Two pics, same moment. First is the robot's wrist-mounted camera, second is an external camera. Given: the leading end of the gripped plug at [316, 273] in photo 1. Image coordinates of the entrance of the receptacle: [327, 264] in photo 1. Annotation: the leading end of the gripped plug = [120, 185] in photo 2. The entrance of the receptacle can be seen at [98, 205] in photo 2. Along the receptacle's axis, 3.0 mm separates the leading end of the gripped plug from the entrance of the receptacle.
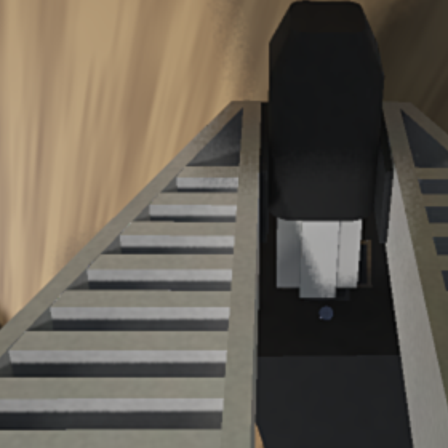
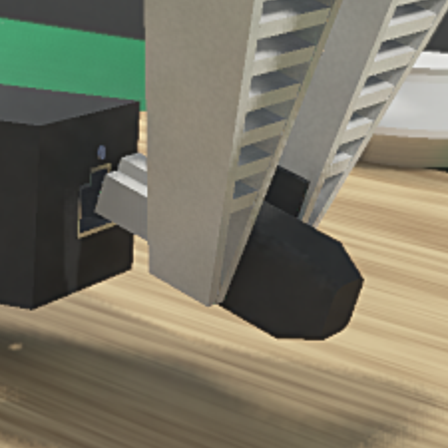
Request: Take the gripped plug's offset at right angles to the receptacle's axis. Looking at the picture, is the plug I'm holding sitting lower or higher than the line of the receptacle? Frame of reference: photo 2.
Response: higher

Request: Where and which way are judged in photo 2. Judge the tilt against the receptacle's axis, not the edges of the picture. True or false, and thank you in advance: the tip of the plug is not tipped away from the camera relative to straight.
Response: False

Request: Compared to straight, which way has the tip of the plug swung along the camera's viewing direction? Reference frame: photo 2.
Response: Away from the camera

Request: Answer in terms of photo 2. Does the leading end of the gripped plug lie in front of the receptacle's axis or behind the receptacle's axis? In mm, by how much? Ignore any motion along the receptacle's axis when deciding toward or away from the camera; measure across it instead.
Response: 0.6 mm behind

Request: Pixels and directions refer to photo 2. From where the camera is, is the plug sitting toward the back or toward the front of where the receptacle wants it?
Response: back

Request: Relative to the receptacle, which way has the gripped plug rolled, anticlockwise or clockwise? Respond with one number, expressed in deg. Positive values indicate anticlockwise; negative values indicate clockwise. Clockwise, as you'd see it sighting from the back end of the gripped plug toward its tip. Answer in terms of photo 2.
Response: 4
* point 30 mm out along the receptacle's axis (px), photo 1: [309, 138]
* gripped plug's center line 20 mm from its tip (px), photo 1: [320, 161]
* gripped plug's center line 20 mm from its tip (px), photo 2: [222, 242]
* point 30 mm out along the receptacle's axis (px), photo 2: [274, 232]
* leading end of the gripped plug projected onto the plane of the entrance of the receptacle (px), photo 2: [103, 183]
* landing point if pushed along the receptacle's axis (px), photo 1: [317, 283]

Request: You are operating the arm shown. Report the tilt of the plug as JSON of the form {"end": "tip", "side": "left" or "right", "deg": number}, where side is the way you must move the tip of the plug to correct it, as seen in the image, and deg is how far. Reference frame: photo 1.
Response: {"end": "tip", "side": "right", "deg": 9}

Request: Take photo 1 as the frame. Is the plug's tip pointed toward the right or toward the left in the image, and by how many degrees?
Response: Toward the left, 9°
